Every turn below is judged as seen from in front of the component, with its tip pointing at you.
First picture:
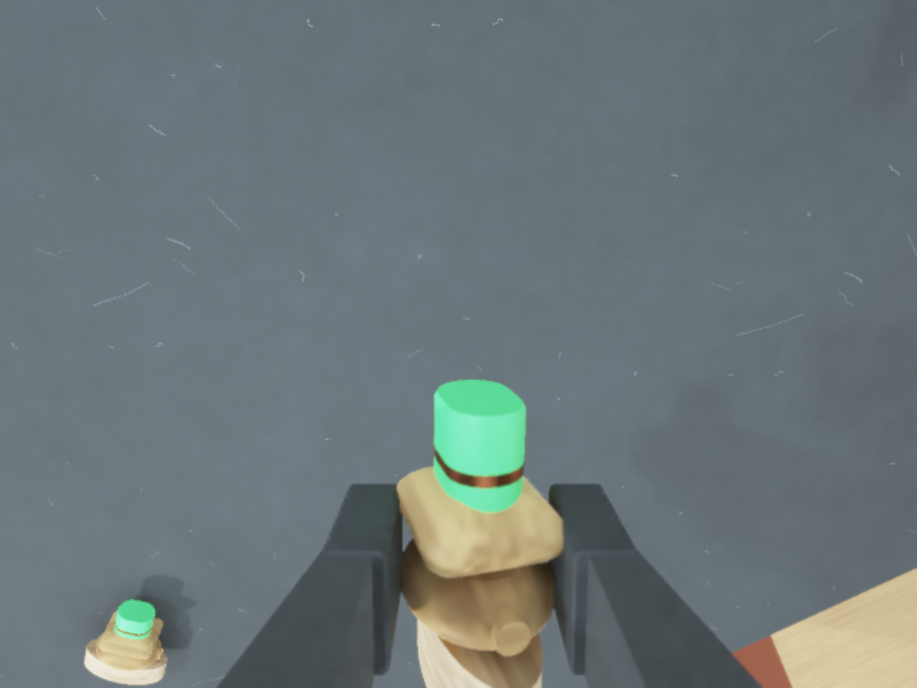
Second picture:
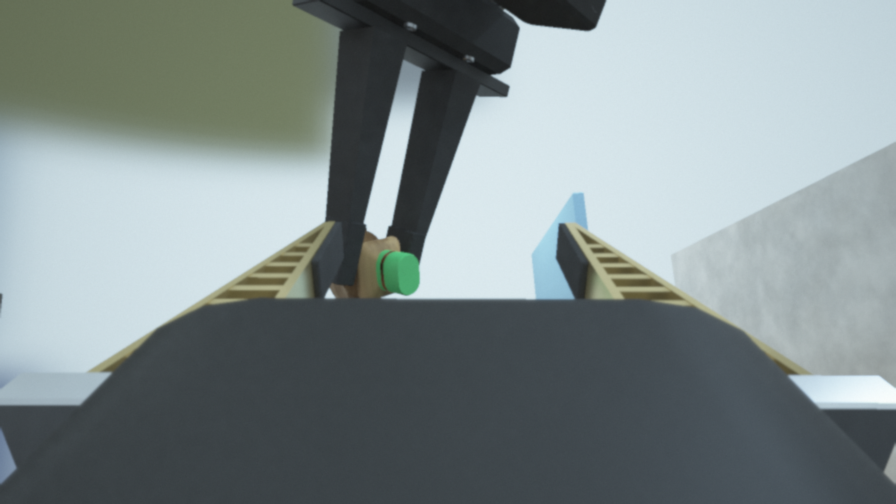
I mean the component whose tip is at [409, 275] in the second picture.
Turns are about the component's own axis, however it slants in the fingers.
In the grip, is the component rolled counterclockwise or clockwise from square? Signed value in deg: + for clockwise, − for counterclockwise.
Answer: -17
